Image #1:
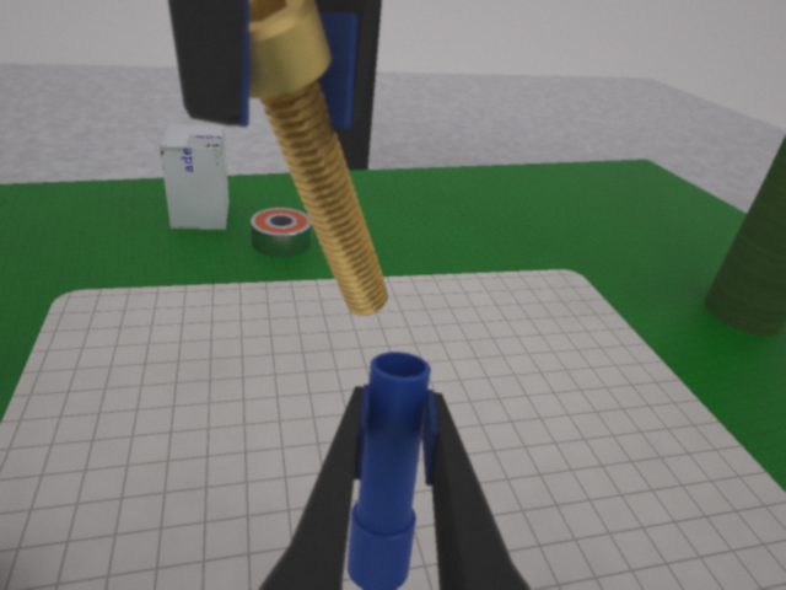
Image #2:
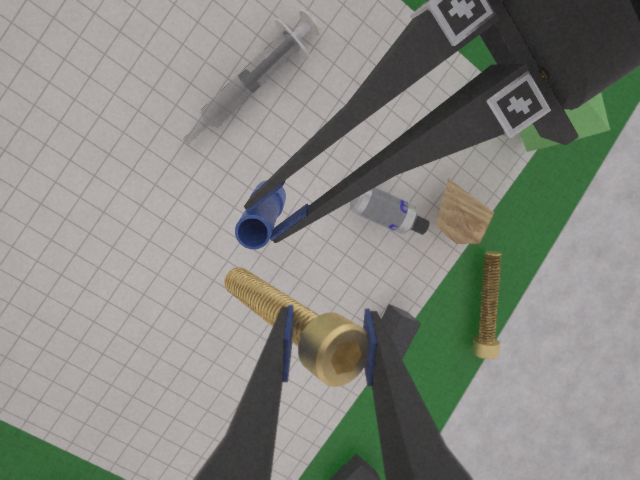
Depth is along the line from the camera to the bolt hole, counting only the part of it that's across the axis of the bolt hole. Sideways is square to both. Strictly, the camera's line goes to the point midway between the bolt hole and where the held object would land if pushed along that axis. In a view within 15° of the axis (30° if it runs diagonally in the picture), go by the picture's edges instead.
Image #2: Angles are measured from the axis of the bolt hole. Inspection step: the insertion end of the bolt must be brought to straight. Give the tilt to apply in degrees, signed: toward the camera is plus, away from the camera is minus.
20°

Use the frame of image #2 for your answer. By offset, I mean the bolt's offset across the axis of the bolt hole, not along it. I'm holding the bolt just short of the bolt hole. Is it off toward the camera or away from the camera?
It's off away from the camera.

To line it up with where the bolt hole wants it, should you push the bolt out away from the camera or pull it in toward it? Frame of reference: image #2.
Pull in

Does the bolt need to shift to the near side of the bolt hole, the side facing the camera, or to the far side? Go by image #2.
near

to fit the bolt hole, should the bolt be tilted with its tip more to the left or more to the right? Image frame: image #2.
right

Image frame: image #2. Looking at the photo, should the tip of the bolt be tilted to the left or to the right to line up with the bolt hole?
To the right.
